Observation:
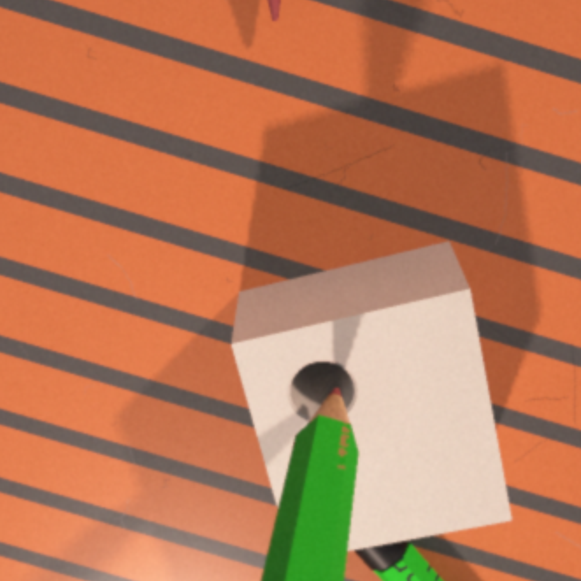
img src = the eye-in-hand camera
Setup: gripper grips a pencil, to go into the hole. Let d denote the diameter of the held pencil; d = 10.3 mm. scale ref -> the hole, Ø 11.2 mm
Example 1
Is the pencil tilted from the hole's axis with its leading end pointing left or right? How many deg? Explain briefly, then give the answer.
Leading end at (336, 390)
50 mm back along its center line: (310, 540)
If it were straight, that would be at (348, 544)
The difference has a component of 37.9 px left
At about 7.62 px/mm, that's 37.9 / 7.62 = 5.0 mm
Its rear end leans asin(5.0 / 50) = 6° that way, so its leading end points right
Answer: Right, 6°
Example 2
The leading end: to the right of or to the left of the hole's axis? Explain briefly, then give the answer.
Leading end at (336, 390), hole at (322, 391)
Gap along the axis ≈ 1.2 mm
Pushed straight in, it lands at (336, 387)
Its miss has a component of 14.4 px right
Scale that way ≈ 5.78 px/mm
Offset = 14.4 / 5.78 = 2.5 mm
Answer: Right
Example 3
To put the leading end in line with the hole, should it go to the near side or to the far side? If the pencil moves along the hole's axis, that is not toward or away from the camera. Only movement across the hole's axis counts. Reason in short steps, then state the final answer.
Leading end at (336, 390), hole at (322, 391)
Gap along the axis ≈ 1.2 mm
Pushed straight in, it lands at (336, 387)
Its miss has a component of 3.6 px to the near side
Scale that way ≈ 5.23 px/mm
Offset = 3.6 / 5.23 = 0.7 mm
Answer: Far side
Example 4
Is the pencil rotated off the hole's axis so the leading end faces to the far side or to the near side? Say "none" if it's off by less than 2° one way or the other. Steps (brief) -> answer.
Leading end at (336, 390)
50 mm back along its center line: (310, 540)
If it were straight, that would be at (348, 544)
The difference has a component of 4.2 px to the near side
At about 6.44 px/mm, that's 4.2 / 6.44 = 0.7 mm
Its rear end leans asin(0.7 / 50) = 1° that way, so its leading end points to the far side
Answer: none
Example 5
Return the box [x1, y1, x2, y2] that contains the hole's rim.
[290, 362, 354, 420]
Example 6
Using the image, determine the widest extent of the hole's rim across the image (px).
64 px
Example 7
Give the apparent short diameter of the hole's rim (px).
58 px
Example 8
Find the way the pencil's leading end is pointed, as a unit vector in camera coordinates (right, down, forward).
[0.20, -0.43, 0.88]
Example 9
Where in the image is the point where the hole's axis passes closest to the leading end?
(322, 394)
